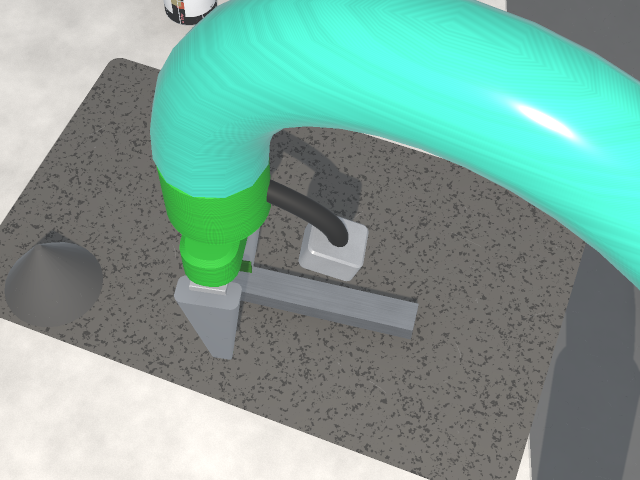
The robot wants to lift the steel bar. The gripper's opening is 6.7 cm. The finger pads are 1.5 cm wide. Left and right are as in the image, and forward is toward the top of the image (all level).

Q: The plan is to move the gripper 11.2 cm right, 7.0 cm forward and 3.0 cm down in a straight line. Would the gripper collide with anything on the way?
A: No.
